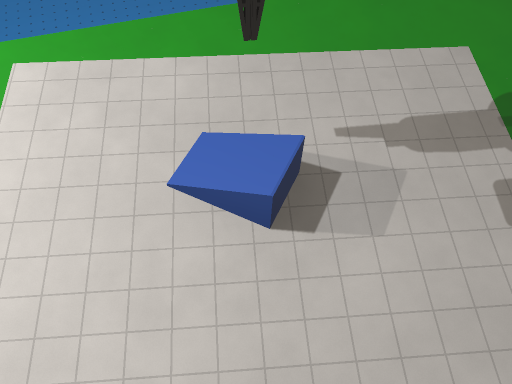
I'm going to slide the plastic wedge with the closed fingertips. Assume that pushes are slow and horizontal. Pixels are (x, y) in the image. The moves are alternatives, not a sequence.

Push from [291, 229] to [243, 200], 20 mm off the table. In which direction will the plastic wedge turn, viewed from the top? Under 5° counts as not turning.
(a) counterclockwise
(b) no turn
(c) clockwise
c

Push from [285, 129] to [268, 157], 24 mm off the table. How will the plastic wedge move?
It slides, and turns clockwise by about 10° (seen from above).

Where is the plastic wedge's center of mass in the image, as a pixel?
[248, 173]

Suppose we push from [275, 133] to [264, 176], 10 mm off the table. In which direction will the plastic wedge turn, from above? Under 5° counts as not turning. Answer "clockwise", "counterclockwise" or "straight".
clockwise

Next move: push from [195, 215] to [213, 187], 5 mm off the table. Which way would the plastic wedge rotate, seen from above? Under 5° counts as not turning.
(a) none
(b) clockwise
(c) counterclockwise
b

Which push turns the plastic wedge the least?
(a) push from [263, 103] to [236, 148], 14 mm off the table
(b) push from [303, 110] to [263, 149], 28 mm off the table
(b)

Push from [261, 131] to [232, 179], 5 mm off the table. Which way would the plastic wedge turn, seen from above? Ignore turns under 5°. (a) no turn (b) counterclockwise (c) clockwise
b

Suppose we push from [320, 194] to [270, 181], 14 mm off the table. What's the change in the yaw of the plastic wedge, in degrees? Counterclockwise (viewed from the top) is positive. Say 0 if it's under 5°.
0

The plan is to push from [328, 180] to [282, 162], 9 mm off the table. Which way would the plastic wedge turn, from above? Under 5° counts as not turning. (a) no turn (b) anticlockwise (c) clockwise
b

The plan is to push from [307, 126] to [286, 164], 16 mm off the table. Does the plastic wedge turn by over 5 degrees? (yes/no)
yes

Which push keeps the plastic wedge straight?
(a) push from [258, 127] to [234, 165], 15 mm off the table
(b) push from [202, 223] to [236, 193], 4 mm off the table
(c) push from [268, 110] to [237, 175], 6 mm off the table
(b)
